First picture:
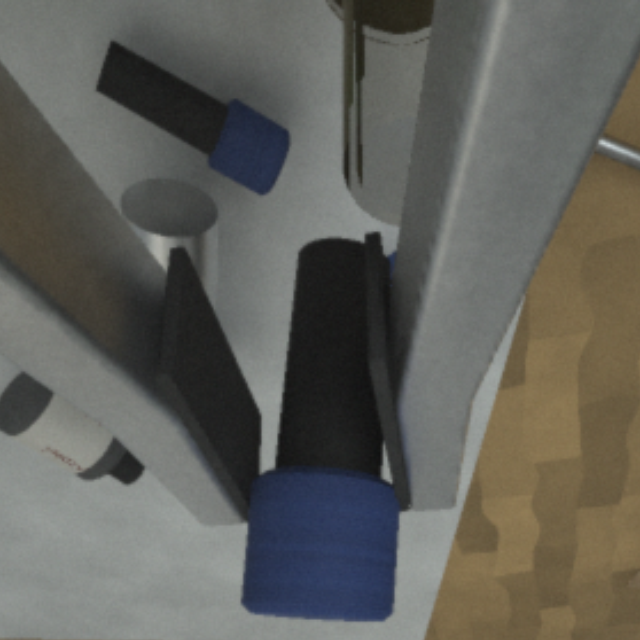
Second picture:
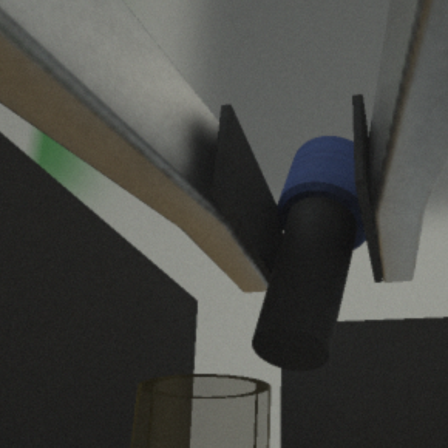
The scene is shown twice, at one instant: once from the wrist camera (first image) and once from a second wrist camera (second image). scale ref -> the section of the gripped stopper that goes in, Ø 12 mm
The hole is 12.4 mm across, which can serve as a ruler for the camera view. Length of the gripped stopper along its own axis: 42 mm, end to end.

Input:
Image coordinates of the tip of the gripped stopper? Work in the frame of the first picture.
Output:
[344, 263]

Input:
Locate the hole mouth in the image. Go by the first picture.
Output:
[411, 170]

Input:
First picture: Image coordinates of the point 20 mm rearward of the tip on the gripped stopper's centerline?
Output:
[332, 425]

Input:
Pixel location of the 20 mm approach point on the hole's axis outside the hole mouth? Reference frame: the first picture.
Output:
[419, 297]

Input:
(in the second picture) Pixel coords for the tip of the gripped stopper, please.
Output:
[290, 350]

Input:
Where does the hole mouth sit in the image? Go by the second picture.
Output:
[207, 387]

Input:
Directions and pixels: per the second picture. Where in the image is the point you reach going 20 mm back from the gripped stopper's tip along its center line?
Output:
[316, 251]

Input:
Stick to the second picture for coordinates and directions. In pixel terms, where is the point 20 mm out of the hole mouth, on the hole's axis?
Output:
[216, 244]

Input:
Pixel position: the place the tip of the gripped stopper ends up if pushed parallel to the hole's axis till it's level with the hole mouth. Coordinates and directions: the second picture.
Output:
[290, 392]

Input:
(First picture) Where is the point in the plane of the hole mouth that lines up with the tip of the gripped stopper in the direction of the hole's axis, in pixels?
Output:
[344, 228]

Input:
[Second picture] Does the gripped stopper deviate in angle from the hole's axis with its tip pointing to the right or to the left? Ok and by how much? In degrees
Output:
13° left

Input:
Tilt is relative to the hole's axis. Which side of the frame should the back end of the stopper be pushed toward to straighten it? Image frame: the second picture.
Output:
Left

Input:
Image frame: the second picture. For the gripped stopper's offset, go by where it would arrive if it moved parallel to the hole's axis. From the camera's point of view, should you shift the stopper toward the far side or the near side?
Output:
The near side

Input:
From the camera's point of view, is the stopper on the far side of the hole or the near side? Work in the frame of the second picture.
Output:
The far side

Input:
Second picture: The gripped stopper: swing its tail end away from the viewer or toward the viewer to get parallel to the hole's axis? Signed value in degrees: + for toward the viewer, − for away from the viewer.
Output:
17
